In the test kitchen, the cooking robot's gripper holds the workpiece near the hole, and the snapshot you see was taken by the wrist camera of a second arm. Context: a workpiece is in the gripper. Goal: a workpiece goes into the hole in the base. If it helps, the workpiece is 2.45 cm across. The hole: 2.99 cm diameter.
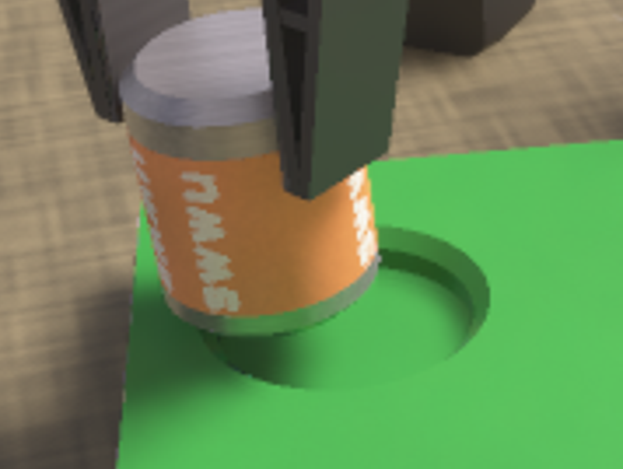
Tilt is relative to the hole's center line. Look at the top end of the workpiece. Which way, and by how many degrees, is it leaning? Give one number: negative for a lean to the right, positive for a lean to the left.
+3°
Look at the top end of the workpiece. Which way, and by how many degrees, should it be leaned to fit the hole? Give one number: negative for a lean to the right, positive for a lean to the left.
-3°
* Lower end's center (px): (274, 286)
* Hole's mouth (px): (343, 302)
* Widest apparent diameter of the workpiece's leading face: 181 px
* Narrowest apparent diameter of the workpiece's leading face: 97 px
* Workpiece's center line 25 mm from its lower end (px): (238, 91)
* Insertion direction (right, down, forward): [0.05, 0.83, 0.56]
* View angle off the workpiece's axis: 57°
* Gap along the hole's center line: 3.6 mm
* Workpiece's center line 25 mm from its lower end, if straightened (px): (250, 90)
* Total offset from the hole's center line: 7.7 mm
